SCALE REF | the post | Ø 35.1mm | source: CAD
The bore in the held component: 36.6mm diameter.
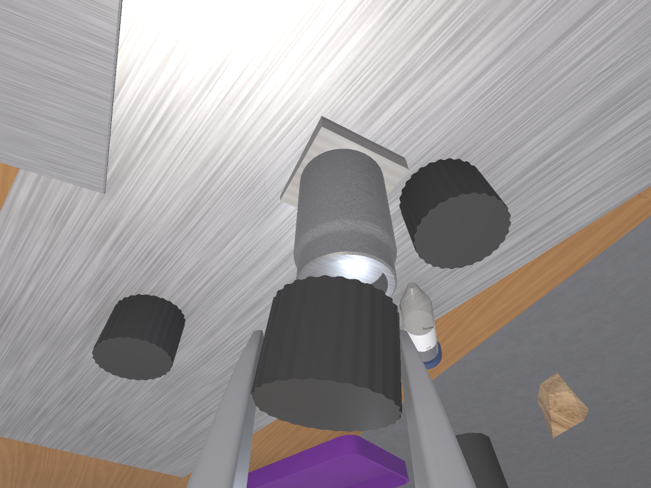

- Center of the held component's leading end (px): (334, 313)
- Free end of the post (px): (346, 287)
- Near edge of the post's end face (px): (346, 254)
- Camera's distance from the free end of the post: 12.8 cm
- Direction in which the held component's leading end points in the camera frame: [0.11, -0.74, 0.66]
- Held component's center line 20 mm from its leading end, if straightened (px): (335, 370)
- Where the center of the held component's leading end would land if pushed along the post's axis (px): (334, 290)
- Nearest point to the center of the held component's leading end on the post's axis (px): (347, 310)

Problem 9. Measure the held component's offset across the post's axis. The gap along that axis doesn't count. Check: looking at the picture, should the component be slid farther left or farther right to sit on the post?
Farther right

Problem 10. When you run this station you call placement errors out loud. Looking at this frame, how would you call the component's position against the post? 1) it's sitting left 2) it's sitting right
1

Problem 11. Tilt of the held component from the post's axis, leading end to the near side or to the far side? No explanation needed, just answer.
Near side

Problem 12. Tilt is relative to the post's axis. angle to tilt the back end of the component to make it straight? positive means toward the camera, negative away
+3°

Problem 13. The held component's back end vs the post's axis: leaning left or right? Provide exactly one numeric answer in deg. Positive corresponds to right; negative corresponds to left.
-6

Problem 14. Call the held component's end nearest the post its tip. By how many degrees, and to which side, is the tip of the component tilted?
6° to the right

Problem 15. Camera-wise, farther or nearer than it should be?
Farther

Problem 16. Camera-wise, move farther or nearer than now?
Nearer
